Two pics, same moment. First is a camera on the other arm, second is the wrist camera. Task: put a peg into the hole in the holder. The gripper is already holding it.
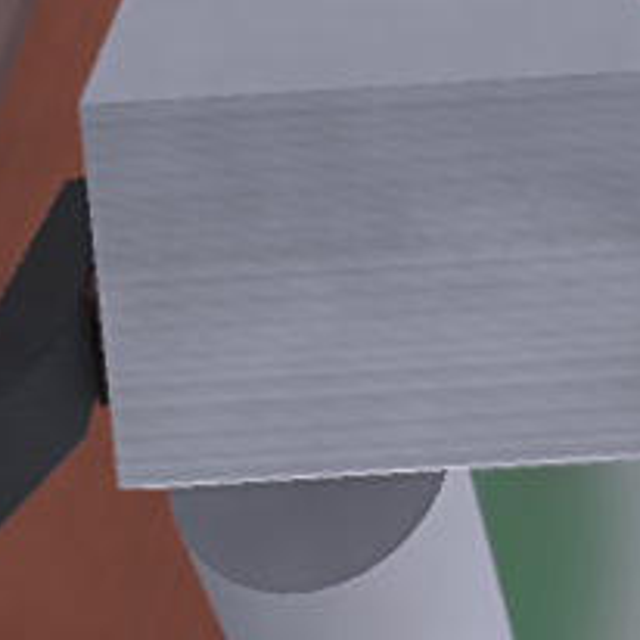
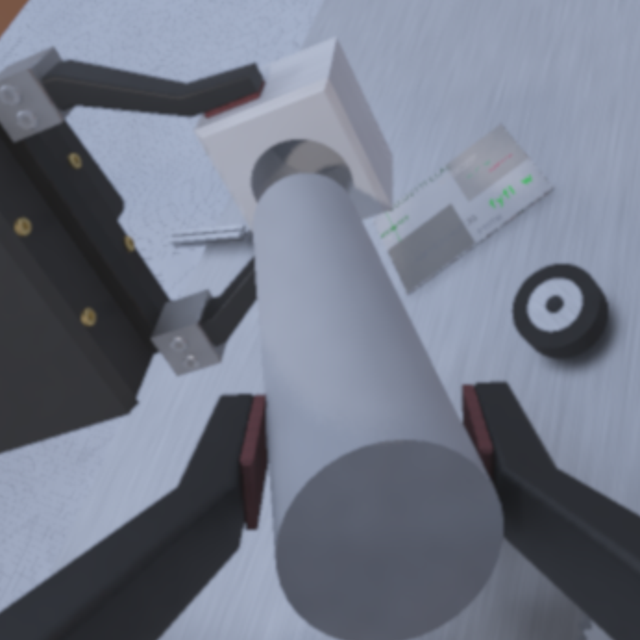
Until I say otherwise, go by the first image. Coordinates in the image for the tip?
(309, 438)

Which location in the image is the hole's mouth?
(354, 320)

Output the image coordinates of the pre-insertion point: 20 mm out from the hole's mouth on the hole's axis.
(366, 508)

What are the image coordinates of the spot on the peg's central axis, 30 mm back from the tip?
(370, 616)

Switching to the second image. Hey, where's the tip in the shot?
(305, 223)

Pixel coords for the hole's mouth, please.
(302, 185)

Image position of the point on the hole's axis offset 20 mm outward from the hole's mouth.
(293, 225)

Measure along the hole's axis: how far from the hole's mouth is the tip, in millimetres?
12.1 mm

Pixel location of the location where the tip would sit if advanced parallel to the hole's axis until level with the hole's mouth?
(309, 199)

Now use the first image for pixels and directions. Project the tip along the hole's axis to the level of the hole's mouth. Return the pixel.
(301, 323)

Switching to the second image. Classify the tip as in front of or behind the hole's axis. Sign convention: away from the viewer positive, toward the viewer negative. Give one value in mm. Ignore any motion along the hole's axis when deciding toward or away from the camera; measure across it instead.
+4.0

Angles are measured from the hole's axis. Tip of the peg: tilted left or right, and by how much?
Left by 8°

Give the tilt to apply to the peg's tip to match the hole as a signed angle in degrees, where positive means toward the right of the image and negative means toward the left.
+8°

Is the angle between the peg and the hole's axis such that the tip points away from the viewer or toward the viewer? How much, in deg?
away, 16°

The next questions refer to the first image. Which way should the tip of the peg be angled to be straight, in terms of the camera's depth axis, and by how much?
Away from the camera, 16°
